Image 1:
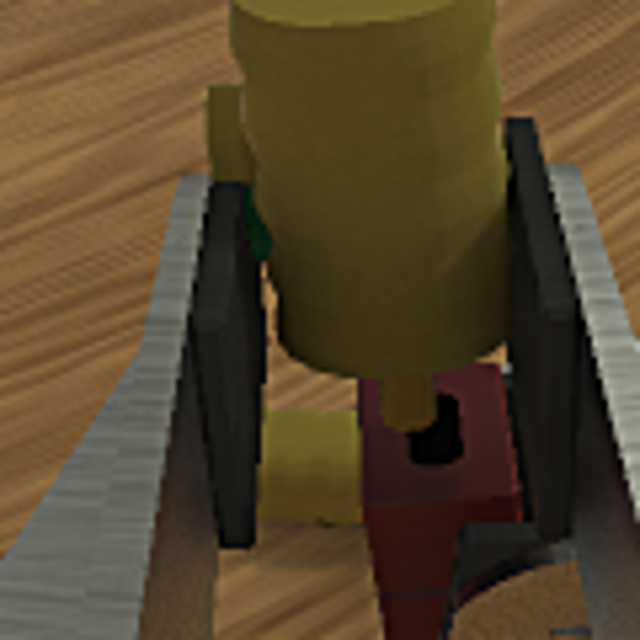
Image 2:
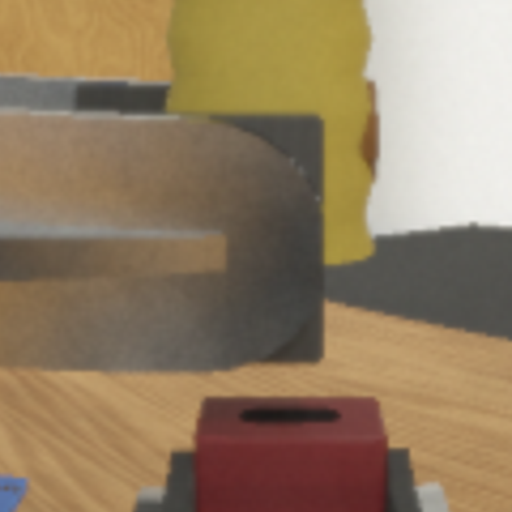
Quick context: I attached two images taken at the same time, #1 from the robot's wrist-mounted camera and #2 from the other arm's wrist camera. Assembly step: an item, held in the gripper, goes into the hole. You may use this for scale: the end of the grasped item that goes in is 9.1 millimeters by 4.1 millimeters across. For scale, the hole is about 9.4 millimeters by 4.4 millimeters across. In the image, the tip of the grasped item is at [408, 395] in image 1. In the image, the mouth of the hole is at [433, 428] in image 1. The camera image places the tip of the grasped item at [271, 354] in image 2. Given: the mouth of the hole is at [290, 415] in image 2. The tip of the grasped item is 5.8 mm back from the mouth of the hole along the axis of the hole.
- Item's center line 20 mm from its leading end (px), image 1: [384, 201]
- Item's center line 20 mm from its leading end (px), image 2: [269, 146]
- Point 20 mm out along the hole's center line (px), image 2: [288, 210]
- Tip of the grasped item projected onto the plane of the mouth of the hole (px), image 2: [271, 410]
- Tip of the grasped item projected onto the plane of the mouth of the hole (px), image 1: [415, 443]

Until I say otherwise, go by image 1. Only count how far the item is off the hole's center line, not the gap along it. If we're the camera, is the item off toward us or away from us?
toward us

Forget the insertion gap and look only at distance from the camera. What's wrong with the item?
Too close to the camera.

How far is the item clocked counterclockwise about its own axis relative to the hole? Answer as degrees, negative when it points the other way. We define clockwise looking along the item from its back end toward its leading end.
0

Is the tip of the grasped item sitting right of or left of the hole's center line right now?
Left

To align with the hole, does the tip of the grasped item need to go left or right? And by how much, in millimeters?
Right, 1.6 mm

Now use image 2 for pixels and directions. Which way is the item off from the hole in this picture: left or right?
left
